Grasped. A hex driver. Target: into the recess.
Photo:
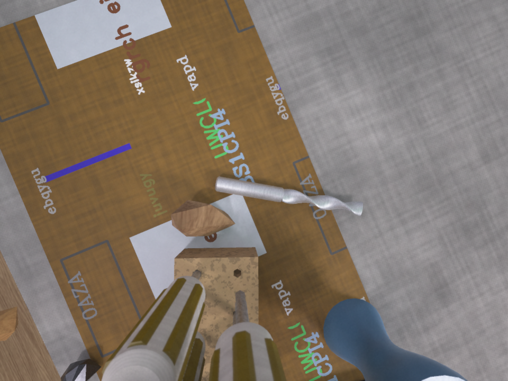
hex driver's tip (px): (240, 295)
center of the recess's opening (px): (237, 273)
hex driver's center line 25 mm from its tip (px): (242, 320)
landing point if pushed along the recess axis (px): (239, 269)
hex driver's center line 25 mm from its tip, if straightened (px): (240, 317)
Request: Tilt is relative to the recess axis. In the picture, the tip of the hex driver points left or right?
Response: left
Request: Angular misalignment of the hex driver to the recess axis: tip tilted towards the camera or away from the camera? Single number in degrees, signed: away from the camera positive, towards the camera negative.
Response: -4
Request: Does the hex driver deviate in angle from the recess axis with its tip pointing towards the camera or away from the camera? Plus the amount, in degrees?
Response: 4° towards
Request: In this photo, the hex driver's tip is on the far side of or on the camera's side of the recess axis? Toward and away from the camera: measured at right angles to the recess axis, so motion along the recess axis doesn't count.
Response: camera's side
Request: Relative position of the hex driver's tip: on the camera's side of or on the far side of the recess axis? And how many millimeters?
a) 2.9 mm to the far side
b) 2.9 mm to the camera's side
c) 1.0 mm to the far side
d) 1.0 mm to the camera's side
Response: b
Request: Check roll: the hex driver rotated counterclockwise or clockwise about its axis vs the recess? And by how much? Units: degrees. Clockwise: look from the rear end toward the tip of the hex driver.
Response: Unclear from this view: probably between 10° clockwise and 20° counterclockwise. I'd look again from closer, or from another side.
